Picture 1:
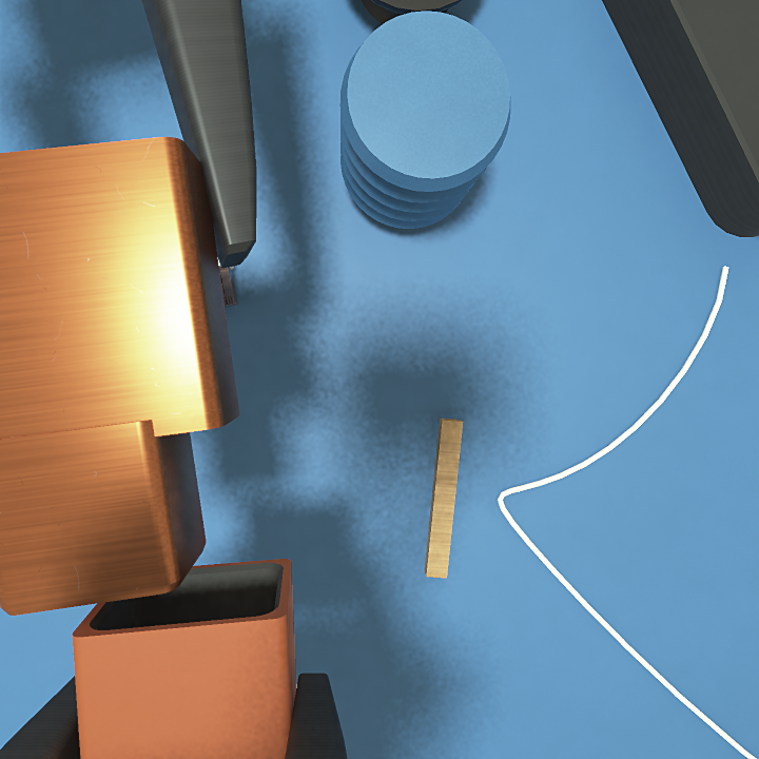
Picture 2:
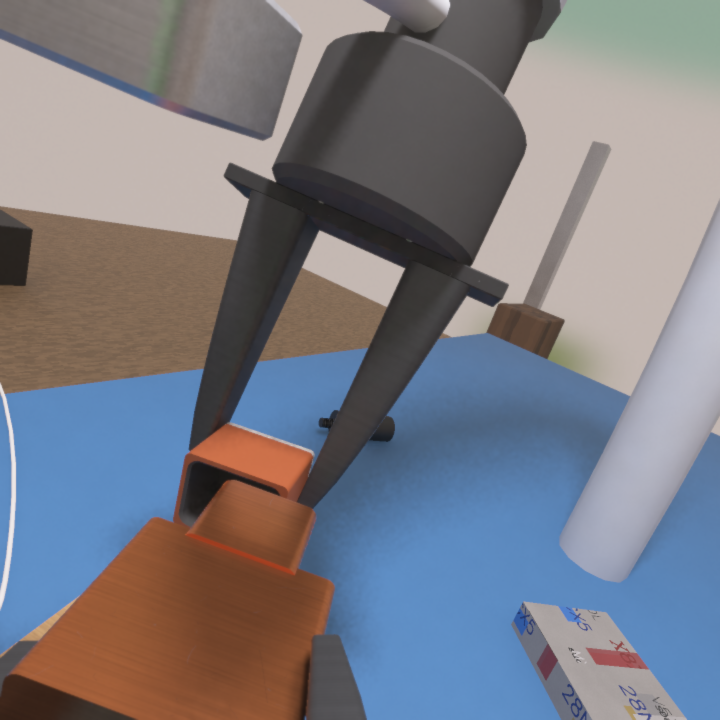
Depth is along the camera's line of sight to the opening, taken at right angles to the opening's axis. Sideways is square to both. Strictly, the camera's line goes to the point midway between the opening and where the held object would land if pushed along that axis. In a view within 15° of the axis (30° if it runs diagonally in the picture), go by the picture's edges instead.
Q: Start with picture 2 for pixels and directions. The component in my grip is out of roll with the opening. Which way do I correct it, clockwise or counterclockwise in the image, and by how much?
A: Counterclockwise, by 4°.

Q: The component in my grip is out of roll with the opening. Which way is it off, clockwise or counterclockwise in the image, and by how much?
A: Clockwise, by 4°.

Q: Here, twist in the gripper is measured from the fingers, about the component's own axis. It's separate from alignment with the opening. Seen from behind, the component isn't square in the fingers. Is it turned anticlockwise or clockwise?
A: clockwise

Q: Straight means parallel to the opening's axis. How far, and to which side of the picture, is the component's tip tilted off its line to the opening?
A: 5° to the left

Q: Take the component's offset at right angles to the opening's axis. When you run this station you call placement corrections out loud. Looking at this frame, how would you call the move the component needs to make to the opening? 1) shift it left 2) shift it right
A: 1

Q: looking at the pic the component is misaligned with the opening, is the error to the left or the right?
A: to the right

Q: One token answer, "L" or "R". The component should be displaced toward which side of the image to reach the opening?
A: L
